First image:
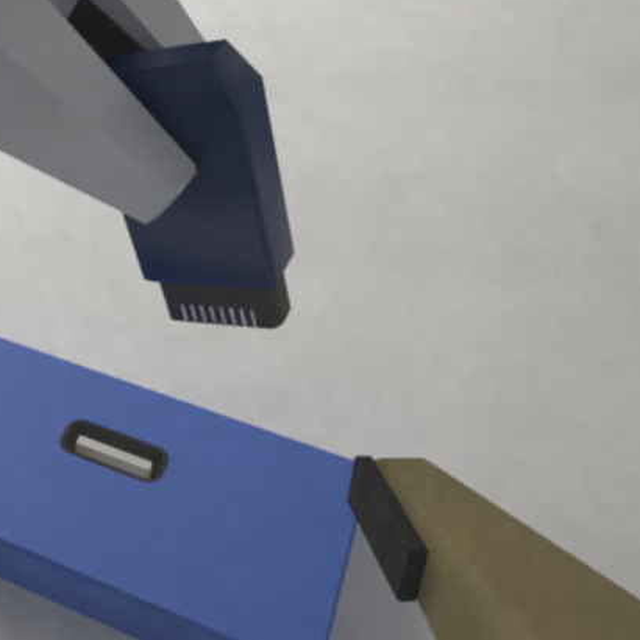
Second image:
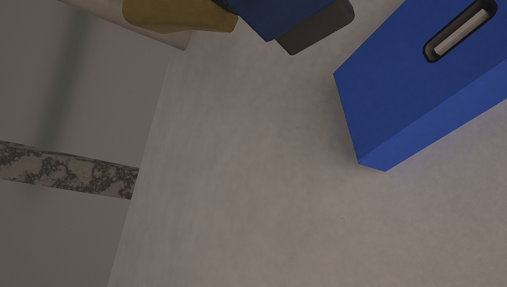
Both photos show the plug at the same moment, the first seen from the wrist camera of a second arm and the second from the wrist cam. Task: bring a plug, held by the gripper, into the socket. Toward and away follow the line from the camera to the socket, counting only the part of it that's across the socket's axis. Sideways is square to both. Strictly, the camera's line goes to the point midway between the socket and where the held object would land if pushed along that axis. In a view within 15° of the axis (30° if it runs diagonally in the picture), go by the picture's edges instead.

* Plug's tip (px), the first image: [228, 312]
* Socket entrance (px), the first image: [113, 450]
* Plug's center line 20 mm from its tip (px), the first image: [202, 211]
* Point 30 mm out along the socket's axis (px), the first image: [120, 352]
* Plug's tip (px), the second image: [319, 31]
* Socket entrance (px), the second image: [456, 30]
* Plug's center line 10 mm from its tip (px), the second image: [300, 7]
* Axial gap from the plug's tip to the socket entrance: 42 mm
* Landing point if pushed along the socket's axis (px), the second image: [418, 80]
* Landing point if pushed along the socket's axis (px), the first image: [198, 456]

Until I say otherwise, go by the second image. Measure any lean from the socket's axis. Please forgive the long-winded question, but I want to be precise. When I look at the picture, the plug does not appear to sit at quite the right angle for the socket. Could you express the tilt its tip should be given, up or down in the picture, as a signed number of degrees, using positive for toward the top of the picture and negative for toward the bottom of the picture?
+19°

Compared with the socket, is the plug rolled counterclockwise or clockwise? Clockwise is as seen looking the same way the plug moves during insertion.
Clockwise

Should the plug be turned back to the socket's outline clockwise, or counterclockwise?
counterclockwise

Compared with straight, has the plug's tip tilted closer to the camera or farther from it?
Farther from the camera.
